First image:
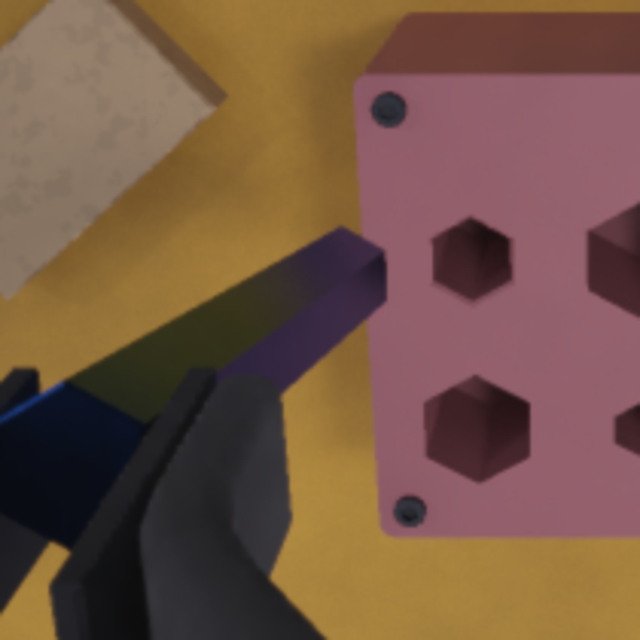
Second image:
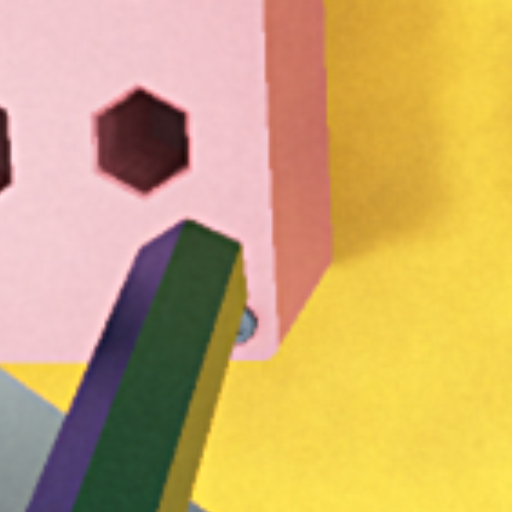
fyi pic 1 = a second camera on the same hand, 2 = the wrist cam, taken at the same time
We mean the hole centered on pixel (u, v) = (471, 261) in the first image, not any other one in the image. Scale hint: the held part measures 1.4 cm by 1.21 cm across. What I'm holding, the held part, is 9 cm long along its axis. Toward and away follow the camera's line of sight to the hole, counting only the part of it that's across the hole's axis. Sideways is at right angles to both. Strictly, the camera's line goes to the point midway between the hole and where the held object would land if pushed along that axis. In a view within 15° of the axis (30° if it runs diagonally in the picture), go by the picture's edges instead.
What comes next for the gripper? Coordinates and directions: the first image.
Swing the held part's rear end 7° right and 10° farther from the camera, pivoting on its tip. Move the held part 16.9 mm right and 4.1 mm farther from the camera. Then push it straight in.
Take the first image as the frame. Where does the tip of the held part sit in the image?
[343, 275]
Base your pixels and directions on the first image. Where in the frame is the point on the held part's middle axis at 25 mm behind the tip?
[295, 309]
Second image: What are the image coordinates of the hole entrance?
[141, 142]
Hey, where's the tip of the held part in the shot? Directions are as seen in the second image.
[194, 270]
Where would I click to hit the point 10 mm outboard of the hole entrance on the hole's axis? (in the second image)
[121, 155]
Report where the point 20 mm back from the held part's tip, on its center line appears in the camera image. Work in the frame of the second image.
[164, 352]
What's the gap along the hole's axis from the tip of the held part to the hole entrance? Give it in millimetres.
32.3 mm
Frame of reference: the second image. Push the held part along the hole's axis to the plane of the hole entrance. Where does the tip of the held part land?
[248, 213]
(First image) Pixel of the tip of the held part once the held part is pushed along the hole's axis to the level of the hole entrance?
[380, 202]
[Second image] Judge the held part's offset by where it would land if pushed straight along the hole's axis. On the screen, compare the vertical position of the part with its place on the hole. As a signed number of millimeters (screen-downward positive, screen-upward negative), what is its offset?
+10.0 mm
